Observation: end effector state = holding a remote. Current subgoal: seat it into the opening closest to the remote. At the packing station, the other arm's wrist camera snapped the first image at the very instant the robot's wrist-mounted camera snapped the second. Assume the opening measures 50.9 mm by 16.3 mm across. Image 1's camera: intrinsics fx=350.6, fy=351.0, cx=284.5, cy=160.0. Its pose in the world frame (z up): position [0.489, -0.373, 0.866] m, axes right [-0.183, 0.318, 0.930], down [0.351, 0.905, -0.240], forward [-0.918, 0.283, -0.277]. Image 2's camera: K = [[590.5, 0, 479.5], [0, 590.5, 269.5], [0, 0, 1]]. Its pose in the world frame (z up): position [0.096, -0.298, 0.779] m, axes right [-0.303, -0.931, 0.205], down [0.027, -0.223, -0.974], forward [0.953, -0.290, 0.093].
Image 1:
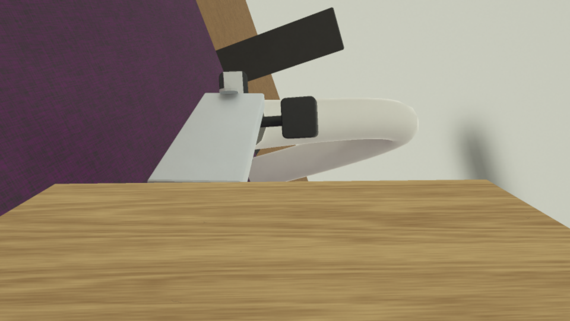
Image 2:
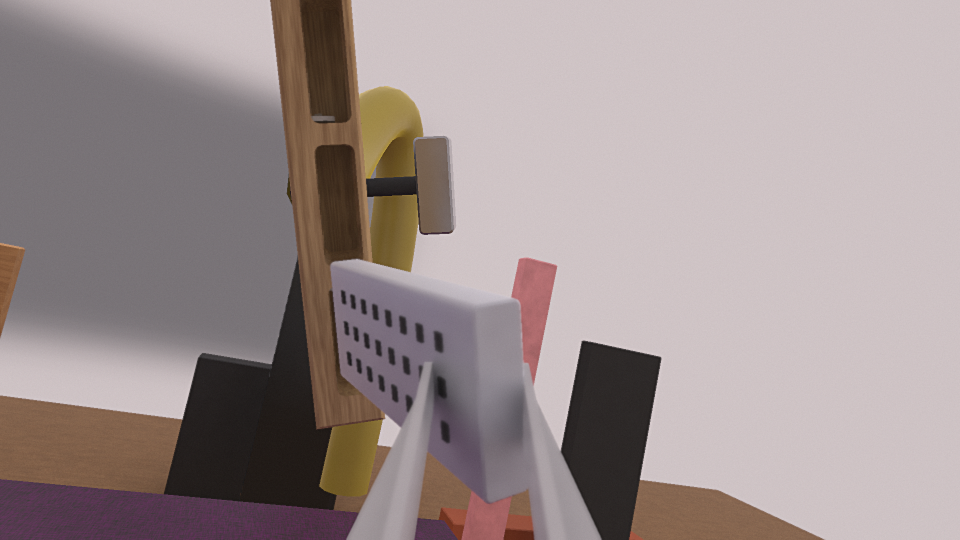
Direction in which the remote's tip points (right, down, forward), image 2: [-0.48, -0.09, 0.87]

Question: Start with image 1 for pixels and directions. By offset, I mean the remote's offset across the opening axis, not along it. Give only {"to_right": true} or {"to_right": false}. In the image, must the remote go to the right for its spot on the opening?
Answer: {"to_right": false}

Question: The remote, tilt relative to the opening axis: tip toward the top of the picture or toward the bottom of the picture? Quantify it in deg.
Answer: Down, 15 degrees

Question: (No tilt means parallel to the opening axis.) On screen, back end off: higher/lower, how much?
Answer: Higher, 15°
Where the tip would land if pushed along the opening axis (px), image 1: (187, 205)
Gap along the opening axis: 17.5 mm
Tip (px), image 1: (195, 191)
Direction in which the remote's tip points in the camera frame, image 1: [-0.04, 0.52, -0.85]
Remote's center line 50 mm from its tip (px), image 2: (394, 342)
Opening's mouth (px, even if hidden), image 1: (152, 206)
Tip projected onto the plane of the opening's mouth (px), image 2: (349, 307)

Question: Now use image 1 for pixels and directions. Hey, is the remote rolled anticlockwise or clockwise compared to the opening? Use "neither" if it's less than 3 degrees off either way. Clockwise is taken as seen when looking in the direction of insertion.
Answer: neither
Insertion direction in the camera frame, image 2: [-0.25, -0.19, 0.95]

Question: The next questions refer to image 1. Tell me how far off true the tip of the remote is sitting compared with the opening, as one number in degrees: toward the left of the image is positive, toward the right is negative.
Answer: 4°
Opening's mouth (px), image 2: (351, 341)
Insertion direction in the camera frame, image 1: [0.03, 0.29, -0.96]
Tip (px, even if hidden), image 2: (350, 317)
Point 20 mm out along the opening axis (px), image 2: (354, 356)

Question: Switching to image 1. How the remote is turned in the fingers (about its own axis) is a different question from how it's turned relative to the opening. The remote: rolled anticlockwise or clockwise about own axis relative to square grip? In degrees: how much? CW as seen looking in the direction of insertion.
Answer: Anticlockwise, 5 degrees
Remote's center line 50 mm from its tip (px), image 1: (216, 143)

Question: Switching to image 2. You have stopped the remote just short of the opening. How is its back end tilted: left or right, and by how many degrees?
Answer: Right, 15°

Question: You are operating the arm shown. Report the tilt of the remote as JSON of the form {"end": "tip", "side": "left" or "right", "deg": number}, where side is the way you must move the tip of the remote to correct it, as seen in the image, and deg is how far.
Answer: {"end": "tip", "side": "right", "deg": 15}
